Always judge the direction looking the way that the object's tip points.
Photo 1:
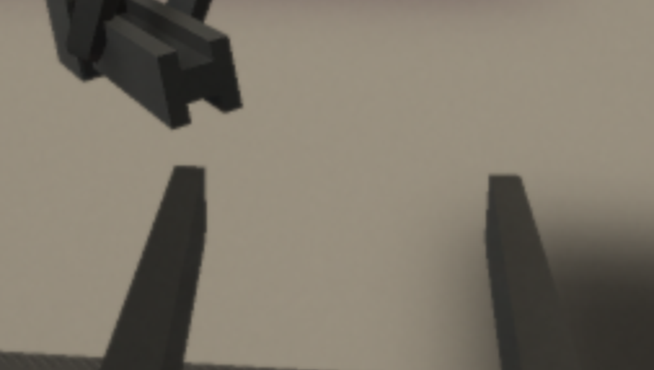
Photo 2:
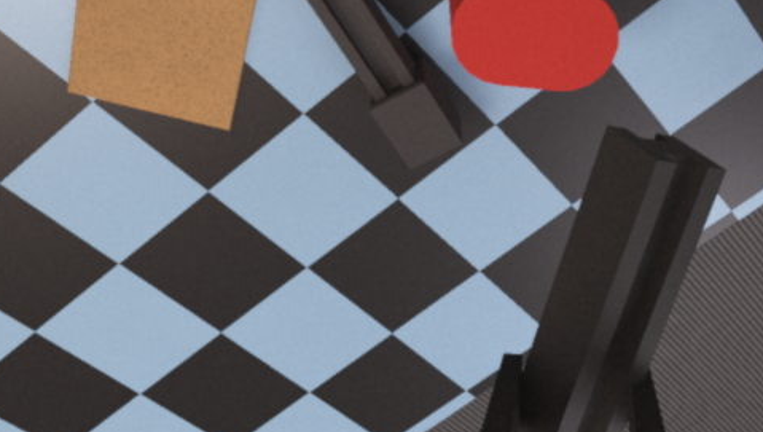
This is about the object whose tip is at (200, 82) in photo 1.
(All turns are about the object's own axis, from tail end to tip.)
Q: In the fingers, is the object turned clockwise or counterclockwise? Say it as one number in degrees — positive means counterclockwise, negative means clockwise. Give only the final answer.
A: -32
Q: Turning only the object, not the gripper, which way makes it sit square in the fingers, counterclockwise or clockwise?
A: counterclockwise
